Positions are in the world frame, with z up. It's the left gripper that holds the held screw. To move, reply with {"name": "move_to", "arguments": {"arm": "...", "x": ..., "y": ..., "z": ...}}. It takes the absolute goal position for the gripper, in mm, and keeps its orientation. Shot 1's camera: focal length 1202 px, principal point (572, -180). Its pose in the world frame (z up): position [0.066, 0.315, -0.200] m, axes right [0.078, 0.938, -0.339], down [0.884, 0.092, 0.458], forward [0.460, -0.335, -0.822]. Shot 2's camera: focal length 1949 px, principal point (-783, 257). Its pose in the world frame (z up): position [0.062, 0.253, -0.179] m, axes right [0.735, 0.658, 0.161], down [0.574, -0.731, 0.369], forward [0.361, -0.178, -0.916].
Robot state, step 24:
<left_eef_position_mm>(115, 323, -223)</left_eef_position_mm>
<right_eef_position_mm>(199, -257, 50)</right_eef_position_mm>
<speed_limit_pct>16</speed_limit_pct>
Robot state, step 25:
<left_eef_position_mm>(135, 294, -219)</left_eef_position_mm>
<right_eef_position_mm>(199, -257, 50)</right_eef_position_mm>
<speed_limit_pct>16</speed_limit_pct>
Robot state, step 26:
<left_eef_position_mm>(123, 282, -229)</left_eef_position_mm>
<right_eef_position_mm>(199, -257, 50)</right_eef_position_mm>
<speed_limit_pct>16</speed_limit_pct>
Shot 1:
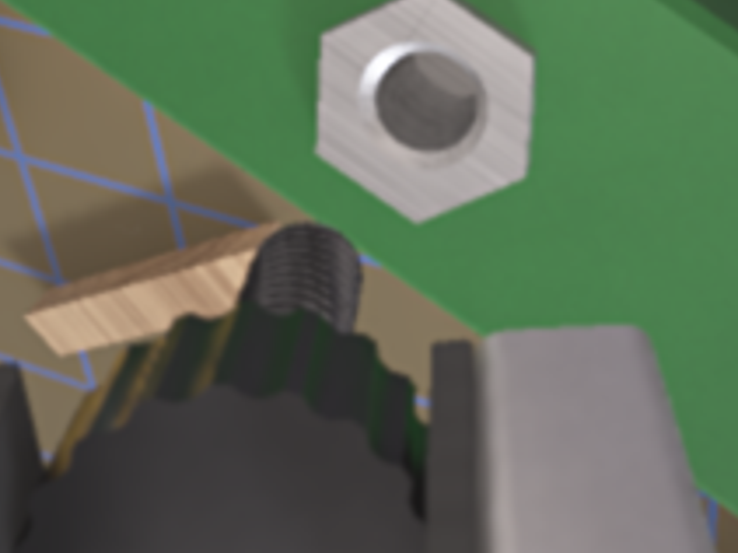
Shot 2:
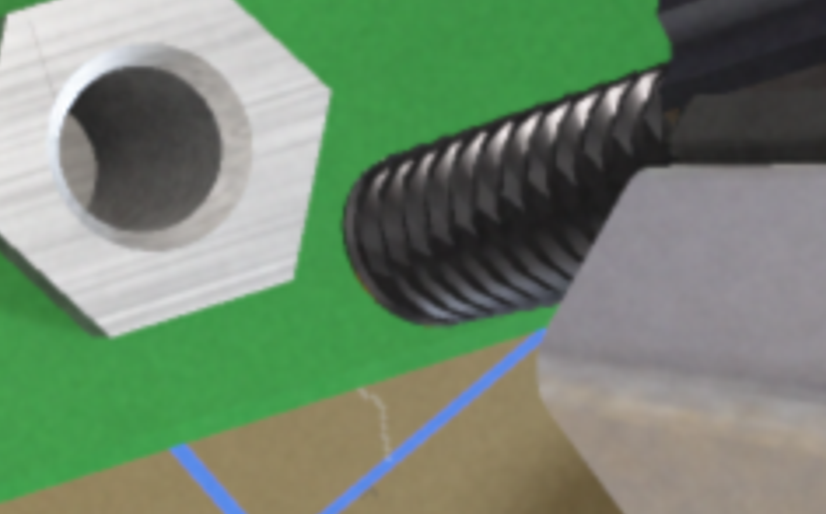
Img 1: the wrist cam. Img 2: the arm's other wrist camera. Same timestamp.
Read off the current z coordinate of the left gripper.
-229 mm

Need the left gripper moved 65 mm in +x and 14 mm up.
{"name": "move_to", "arguments": {"arm": "left", "x": 188, "y": 282, "z": -215}}
